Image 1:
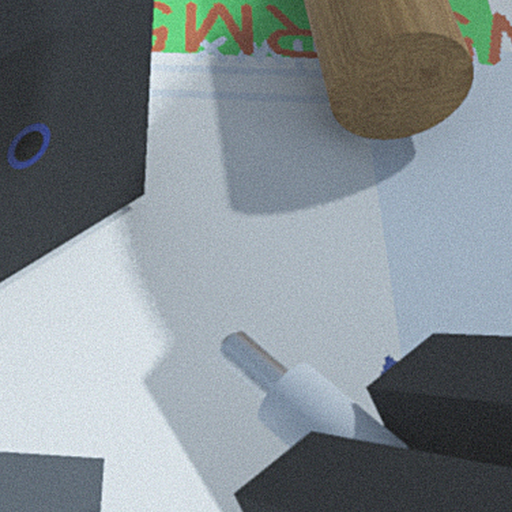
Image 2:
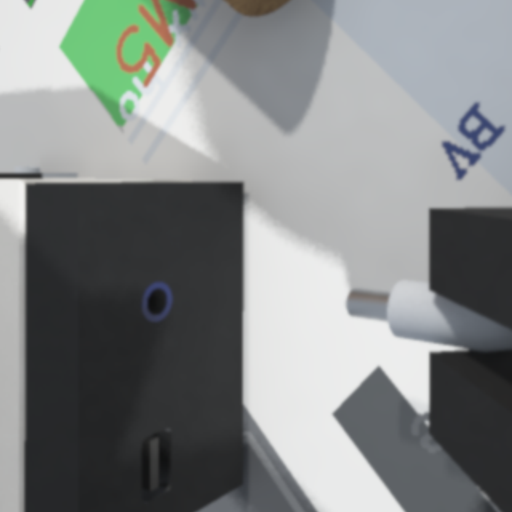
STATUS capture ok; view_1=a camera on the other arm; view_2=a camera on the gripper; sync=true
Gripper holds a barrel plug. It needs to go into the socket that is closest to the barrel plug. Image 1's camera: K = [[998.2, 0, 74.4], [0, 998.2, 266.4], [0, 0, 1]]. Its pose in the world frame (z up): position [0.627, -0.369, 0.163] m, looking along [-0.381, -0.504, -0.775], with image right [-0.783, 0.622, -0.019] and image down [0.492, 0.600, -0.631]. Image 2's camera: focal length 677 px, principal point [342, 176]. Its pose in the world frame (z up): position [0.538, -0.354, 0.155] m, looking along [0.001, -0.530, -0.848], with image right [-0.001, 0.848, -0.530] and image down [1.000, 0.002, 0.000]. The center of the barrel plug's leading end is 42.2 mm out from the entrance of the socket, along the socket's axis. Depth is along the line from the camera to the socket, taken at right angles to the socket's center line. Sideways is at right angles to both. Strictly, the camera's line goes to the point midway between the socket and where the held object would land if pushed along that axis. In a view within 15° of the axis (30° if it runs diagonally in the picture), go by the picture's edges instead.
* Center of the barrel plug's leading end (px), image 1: [227, 343]
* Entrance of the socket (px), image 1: [28, 146]
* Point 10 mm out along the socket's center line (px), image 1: [68, 182]
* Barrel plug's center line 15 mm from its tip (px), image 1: [306, 412]
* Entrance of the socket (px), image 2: [157, 301]
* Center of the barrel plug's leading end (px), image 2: [350, 302]
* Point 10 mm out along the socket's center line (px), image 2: [192, 306]
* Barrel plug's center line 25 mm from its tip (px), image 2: [475, 318]
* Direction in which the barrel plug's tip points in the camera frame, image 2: [-0.82, 0.00, 0.57]
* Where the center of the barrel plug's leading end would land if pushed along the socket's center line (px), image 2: [187, 282]
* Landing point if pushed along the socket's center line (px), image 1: [45, 177]
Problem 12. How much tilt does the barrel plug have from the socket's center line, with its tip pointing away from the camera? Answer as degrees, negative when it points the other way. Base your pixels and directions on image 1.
2
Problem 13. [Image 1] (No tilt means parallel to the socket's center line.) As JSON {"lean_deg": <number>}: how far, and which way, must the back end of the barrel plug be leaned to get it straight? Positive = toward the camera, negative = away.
{"lean_deg": -2}
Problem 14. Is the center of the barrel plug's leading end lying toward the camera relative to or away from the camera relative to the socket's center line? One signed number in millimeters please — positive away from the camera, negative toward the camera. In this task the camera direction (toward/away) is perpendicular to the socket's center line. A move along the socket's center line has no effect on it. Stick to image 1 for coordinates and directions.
8.9
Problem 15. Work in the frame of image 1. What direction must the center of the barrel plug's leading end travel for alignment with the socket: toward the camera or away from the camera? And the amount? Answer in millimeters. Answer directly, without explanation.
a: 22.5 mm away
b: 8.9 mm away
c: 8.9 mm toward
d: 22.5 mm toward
c
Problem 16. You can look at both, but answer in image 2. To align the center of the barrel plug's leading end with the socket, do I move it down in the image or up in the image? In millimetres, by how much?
Down, 4.8 mm
